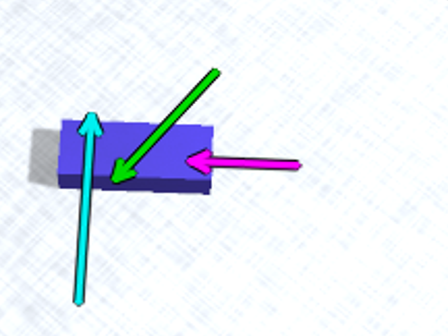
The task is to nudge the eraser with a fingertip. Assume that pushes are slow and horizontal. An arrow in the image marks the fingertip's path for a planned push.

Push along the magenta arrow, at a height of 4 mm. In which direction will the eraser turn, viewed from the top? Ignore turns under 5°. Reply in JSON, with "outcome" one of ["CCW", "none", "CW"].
{"outcome": "none"}

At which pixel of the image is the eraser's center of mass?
(136, 157)

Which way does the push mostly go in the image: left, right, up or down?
left

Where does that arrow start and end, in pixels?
From (296, 165) to (190, 161)
